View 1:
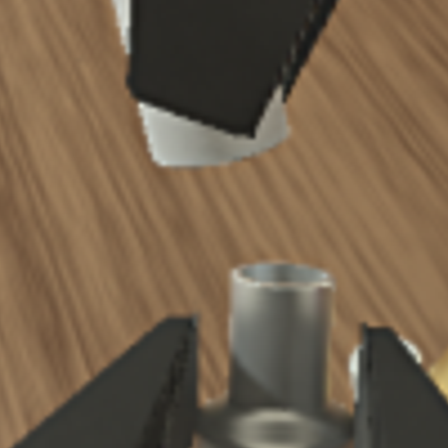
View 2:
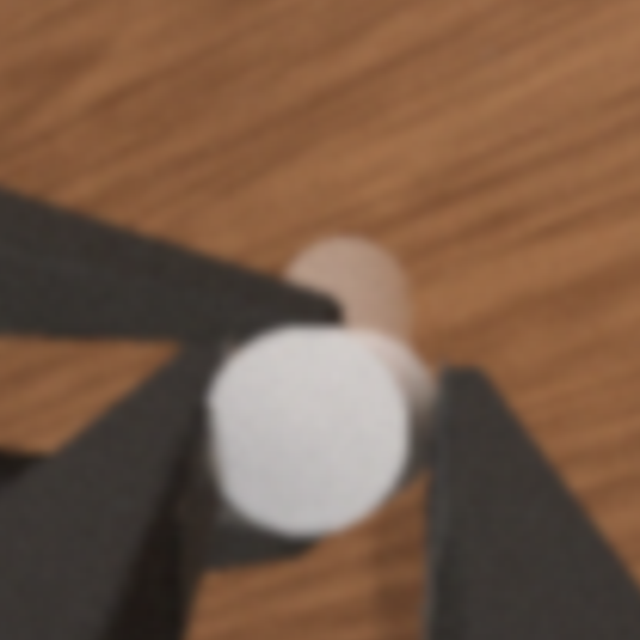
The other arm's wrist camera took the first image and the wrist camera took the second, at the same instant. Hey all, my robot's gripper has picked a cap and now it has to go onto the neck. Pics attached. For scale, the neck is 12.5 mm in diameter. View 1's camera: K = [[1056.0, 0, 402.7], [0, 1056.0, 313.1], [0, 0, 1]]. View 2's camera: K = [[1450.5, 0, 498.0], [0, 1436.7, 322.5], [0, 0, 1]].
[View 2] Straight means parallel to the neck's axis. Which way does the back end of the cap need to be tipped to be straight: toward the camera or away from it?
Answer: The back end needs to be tipped away from the camera.
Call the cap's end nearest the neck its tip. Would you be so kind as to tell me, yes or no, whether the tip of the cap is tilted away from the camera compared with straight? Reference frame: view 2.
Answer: Yes
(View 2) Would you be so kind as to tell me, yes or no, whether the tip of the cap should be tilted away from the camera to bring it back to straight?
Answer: No
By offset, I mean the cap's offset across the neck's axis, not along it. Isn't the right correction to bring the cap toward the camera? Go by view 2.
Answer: No
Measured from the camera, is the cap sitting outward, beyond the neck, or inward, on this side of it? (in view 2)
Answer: Inward
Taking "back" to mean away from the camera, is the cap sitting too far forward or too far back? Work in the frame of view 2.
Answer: too far forward
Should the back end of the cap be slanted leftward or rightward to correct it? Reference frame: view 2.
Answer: It should be slanted rightward.
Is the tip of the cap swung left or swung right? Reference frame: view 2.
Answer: It's swung right.
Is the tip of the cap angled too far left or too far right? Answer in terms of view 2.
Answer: Too far right
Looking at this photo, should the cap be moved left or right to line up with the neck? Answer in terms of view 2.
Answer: It should be moved left.
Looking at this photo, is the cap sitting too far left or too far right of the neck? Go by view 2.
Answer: It's sitting too far right.
